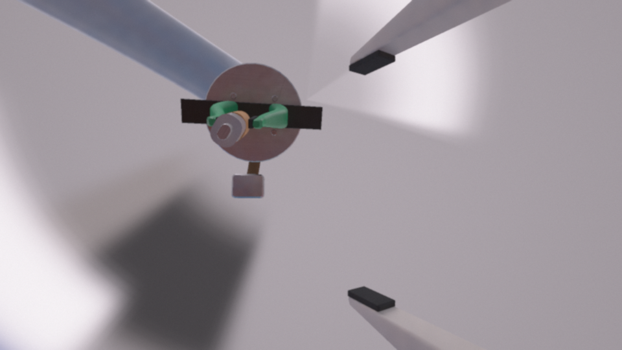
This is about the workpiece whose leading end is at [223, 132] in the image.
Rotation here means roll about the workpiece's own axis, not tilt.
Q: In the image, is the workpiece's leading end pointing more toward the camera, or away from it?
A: toward
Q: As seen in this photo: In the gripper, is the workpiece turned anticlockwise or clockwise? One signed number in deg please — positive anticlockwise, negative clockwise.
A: -31
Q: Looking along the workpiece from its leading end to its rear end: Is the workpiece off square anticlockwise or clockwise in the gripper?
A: clockwise
